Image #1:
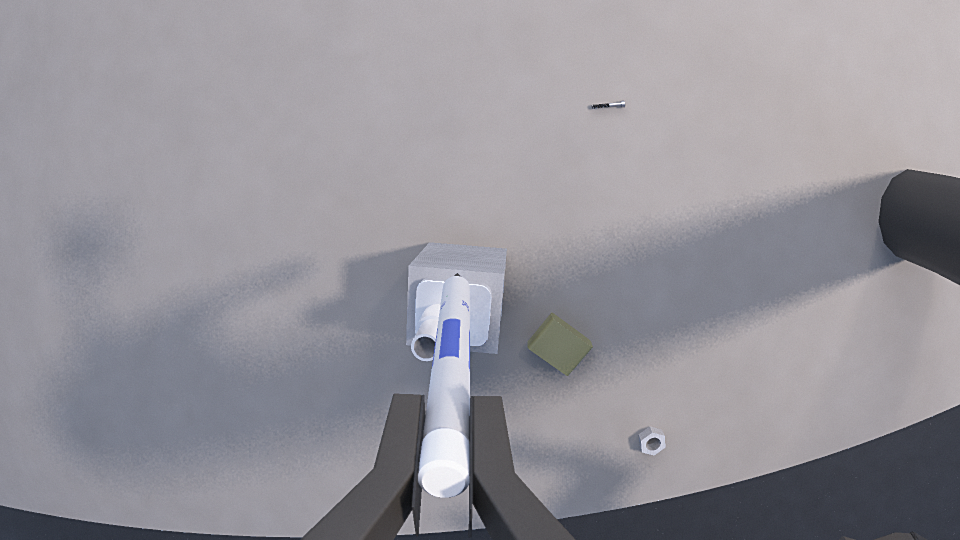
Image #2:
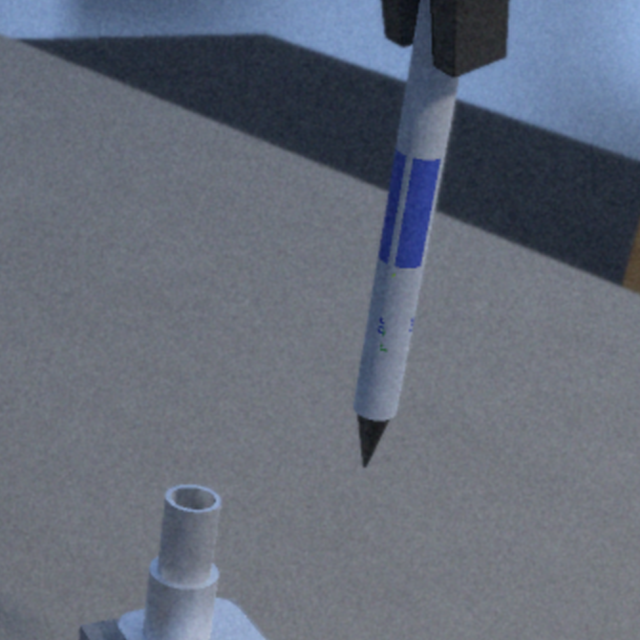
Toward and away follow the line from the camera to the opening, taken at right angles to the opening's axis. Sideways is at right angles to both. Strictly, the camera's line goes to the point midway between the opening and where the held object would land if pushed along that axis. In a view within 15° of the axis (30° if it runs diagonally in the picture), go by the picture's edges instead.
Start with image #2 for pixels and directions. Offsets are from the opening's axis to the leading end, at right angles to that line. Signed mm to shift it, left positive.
42.9 mm

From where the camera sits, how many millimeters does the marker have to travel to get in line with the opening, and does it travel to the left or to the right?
42.9 mm, to the left

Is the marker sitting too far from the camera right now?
Yes

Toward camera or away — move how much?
10.1 mm toward the camera.

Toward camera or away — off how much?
10.1 mm away from the camera.

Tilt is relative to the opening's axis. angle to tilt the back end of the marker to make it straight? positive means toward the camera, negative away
-7°

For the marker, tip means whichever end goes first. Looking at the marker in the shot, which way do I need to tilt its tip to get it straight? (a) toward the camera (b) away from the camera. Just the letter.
a

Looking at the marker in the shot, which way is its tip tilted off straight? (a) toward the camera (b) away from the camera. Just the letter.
b
